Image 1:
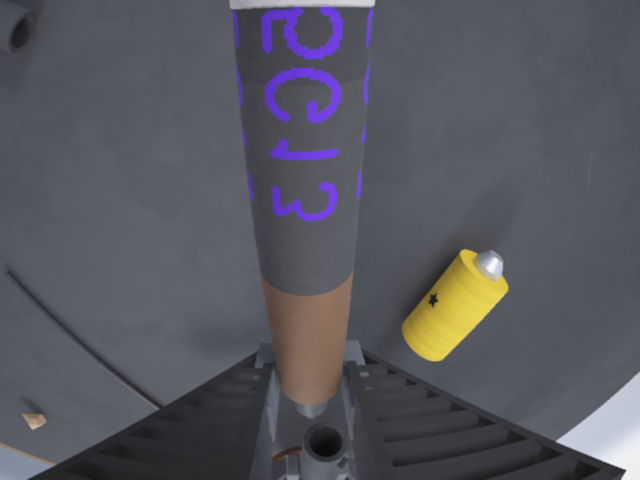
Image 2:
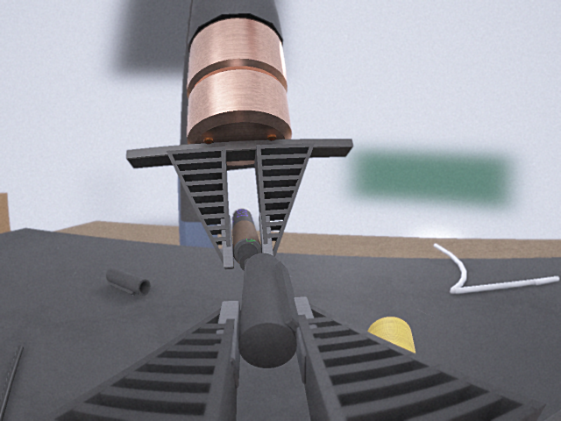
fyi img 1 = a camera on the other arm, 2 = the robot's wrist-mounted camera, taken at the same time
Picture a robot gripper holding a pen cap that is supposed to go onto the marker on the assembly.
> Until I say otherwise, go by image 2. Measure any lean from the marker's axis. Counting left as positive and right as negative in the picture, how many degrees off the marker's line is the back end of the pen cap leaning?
5°

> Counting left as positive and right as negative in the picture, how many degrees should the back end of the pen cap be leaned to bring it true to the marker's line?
-5°

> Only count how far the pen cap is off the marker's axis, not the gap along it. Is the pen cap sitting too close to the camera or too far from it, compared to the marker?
Too close

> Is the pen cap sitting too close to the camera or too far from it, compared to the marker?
Too close
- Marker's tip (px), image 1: (311, 414)
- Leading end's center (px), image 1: (325, 441)
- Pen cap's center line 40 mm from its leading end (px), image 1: (316, 469)
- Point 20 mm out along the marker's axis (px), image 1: (312, 435)
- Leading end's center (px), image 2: (262, 270)
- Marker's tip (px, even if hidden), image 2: (250, 271)
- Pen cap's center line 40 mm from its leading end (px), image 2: (266, 327)
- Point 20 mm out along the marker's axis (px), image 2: (254, 292)
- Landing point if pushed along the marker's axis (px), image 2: (260, 259)
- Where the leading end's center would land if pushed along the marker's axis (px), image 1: (326, 429)
